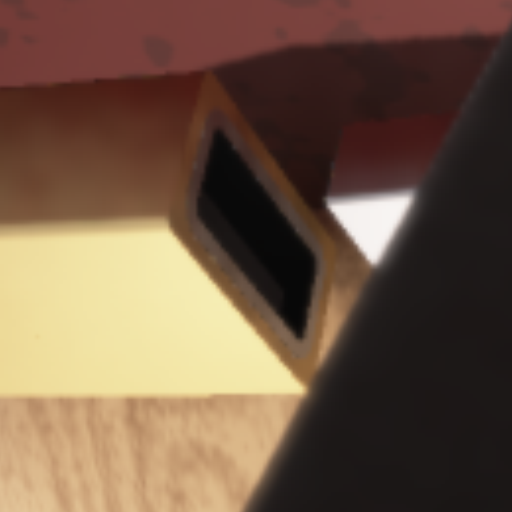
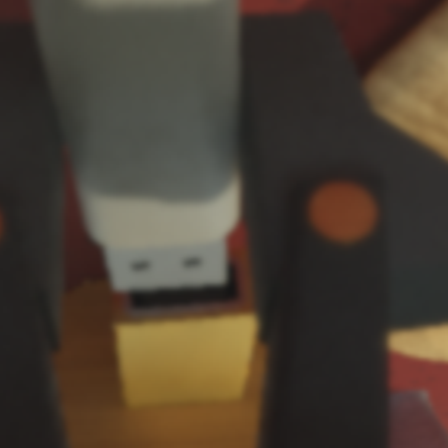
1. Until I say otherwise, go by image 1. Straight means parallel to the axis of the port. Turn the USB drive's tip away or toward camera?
toward
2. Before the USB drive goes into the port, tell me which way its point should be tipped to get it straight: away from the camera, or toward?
Toward
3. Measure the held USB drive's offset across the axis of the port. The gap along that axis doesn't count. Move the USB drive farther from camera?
Yes
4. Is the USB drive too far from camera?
No
